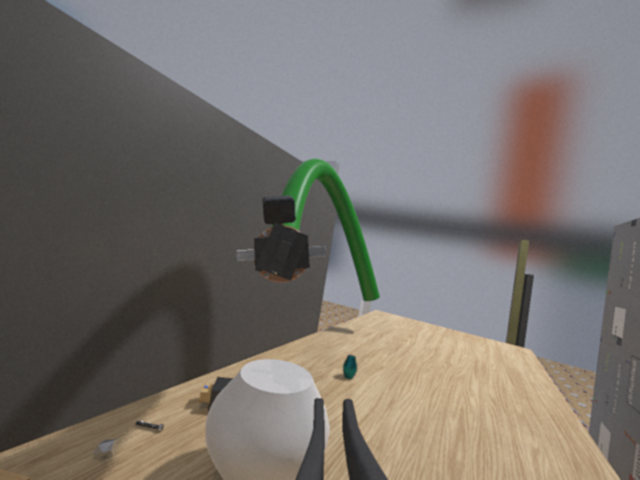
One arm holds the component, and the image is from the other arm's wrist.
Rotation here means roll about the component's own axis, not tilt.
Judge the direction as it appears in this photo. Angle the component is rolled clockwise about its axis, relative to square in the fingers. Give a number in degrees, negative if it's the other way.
24

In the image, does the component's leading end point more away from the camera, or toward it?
toward

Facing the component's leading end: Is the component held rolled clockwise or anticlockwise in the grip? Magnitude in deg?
clockwise, 24°

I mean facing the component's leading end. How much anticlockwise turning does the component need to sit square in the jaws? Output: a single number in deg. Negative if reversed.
24
